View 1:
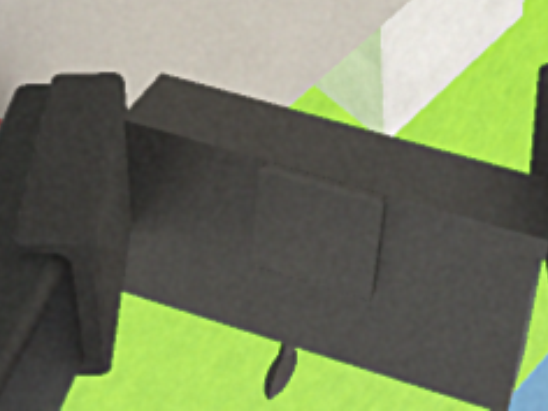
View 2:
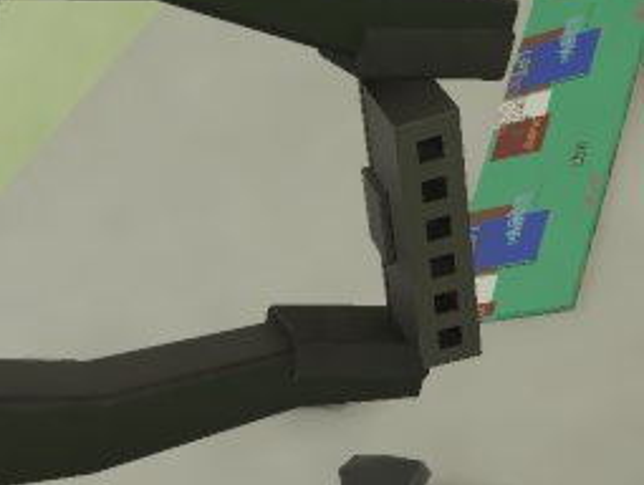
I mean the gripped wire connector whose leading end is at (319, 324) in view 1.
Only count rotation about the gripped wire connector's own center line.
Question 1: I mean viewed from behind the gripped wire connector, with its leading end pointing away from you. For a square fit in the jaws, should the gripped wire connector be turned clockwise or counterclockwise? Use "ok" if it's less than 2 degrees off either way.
Counterclockwise
